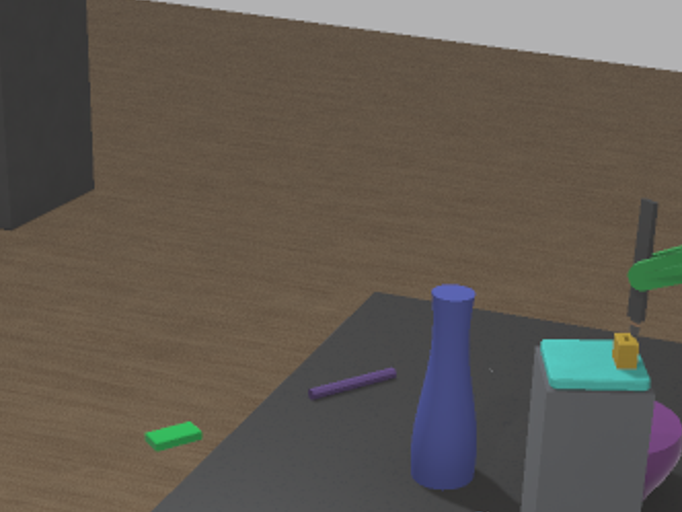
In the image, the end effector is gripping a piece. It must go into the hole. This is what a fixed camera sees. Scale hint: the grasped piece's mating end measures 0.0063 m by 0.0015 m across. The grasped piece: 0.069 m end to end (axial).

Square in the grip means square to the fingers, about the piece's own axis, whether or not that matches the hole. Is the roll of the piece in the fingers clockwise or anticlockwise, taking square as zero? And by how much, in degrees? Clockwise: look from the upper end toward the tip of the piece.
Can't tell exactly from this view: probably between 55.0° clockwise and 20.0° anticlockwise. A closer look or another angle would help.
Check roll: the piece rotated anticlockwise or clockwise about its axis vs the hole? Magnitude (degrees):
Can't tell exactly from this view: somewhere between 26.0° clockwise and 48.0° anticlockwise. A closer look or another angle would help.
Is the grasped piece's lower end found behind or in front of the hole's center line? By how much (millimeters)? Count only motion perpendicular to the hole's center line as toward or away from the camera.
Unclear from this view: probably between 14.0 mm in front and 3.0 mm in front. A closer look or another angle would help.
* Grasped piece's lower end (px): [633, 337]
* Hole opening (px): [626, 338]
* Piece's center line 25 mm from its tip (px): [639, 289]
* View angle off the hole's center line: 66.8°
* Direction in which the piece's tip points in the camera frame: [-0.10, 0.94, 0.32]
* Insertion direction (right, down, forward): [-0.09, 0.93, 0.36]
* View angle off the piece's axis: 69.1°
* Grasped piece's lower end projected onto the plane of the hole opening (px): [632, 343]
